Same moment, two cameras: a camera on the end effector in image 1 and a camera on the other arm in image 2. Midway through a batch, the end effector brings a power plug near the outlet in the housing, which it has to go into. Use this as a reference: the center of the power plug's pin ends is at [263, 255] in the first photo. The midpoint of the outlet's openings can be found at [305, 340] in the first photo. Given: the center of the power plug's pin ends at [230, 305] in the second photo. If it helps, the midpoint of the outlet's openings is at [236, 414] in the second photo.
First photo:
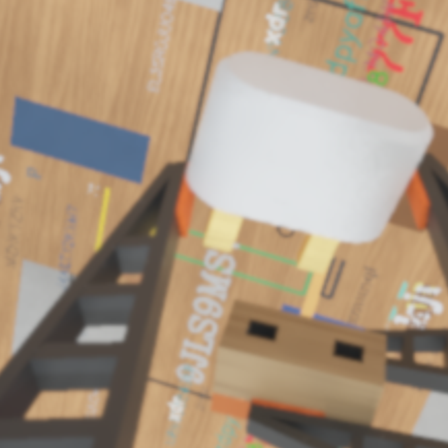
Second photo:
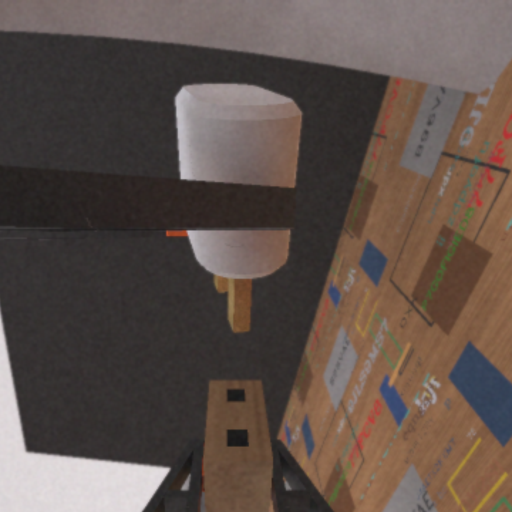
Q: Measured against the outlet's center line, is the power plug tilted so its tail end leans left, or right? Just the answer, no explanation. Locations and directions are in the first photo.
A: right
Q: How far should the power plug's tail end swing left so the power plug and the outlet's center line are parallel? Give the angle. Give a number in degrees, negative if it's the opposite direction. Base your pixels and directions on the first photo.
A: 10
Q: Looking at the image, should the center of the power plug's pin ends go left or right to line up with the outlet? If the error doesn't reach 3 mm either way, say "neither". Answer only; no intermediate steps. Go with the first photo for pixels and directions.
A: right
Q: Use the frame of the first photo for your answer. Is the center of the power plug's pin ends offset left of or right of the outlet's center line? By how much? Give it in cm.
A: 1.36 cm left
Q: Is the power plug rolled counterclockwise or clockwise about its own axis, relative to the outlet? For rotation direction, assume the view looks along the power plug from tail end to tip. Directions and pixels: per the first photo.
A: counterclockwise
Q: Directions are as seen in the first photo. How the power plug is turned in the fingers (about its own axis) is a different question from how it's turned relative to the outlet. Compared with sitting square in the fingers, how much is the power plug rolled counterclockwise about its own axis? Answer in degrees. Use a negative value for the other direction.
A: -1
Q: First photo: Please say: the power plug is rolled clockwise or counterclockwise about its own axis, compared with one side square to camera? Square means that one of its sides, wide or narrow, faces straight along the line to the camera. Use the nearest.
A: counterclockwise
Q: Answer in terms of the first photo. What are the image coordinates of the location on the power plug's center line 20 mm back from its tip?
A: [291, 188]
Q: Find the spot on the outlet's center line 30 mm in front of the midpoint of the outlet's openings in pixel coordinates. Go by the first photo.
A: [326, 248]
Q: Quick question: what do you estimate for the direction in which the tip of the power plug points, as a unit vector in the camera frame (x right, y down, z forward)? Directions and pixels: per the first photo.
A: [-0.30, 0.81, 0.51]
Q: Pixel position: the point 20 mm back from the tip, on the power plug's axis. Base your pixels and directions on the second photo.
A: [230, 226]
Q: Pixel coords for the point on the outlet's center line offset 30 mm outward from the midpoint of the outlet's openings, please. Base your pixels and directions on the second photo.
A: [238, 304]
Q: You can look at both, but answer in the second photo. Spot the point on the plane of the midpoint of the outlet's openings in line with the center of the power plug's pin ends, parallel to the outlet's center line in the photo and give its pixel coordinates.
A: [229, 391]
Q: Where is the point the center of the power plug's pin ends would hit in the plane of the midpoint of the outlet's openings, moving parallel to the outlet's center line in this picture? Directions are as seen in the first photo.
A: [251, 333]
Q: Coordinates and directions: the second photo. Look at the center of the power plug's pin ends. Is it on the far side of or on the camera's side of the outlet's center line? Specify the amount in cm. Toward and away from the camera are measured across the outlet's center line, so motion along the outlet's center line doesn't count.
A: 1.35 cm to the far side
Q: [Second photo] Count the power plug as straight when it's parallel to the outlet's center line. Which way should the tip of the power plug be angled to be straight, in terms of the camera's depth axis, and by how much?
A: Toward the camera, 10°
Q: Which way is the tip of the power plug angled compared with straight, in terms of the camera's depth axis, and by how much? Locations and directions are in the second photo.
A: Away from the camera, 10°
